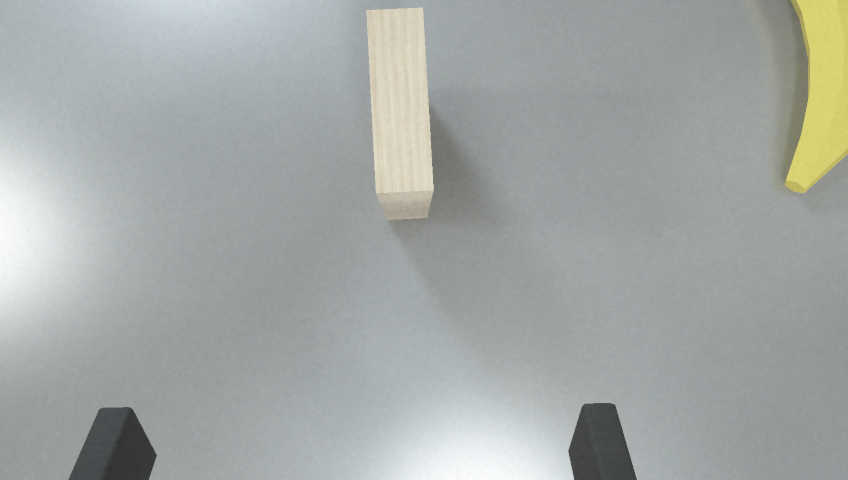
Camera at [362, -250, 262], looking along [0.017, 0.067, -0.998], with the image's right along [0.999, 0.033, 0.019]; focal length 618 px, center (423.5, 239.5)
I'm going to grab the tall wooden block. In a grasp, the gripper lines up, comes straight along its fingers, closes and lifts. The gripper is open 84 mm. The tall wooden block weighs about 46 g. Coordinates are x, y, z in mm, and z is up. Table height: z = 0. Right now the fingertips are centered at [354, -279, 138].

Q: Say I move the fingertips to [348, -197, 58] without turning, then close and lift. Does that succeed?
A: Yes.

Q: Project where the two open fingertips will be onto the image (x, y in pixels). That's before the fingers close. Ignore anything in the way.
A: [248, 120] and [499, 120]

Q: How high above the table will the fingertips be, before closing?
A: 58 mm

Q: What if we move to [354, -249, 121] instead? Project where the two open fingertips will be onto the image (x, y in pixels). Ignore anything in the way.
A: [187, 279] and [556, 277]

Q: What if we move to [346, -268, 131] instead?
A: [130, 365] and [531, 362]

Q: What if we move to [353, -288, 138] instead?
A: [139, 474] and [569, 470]
